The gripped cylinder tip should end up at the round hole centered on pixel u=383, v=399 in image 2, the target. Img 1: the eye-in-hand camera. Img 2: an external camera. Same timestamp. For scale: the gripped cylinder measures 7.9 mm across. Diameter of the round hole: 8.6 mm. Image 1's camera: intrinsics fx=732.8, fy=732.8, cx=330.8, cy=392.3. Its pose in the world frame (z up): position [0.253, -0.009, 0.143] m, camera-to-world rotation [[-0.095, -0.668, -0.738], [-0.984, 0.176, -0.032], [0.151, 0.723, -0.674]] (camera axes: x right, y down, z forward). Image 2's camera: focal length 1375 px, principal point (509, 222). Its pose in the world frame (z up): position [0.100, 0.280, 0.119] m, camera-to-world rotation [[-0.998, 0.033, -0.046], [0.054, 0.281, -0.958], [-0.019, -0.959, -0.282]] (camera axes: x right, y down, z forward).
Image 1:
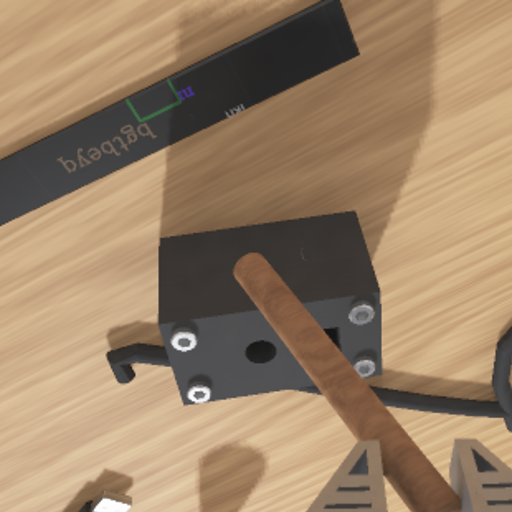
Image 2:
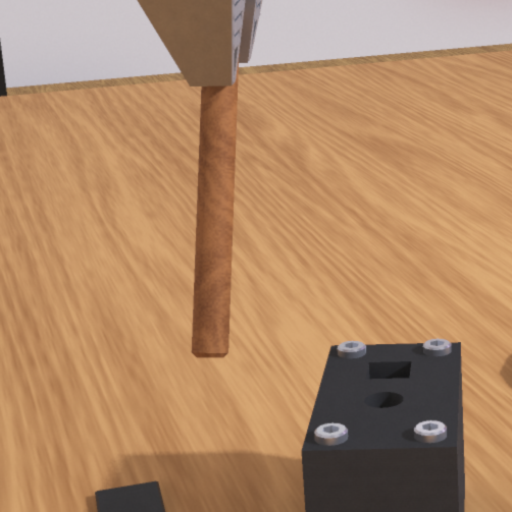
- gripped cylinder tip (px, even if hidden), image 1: (247, 265)
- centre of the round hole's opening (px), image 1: (260, 352)
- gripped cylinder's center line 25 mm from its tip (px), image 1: (300, 332)
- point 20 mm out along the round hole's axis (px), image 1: (267, 406)
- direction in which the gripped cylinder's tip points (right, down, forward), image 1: [-0.50, -0.65, 0.58]
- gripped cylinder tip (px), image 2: (209, 357)
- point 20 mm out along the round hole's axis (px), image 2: (379, 313)
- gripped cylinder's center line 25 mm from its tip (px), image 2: (214, 242)
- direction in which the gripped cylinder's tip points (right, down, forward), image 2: [-0.02, 1.00, -0.08]
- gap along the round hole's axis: 10 mm
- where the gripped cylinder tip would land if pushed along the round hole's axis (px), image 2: (213, 402)
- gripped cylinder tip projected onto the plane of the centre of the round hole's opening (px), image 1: (244, 238)
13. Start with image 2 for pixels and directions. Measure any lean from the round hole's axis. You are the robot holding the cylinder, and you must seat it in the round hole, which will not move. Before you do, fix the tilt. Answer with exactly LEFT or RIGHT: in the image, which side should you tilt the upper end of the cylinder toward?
LEFT
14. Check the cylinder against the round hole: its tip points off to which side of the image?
Left
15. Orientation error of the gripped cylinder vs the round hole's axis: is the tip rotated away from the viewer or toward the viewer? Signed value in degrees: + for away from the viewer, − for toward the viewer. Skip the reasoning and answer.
-20
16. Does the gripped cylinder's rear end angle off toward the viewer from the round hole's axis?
no
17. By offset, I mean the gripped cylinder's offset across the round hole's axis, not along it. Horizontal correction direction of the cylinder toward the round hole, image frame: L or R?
R
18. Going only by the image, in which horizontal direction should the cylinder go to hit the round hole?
Rightward
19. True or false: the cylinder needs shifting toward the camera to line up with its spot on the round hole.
True
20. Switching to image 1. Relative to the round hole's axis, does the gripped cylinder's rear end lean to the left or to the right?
right
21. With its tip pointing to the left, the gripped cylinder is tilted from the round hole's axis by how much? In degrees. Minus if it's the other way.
21
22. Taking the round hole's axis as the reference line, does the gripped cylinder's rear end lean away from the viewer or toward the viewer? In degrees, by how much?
2° away
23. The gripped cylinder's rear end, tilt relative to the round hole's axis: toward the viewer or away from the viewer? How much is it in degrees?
2° away
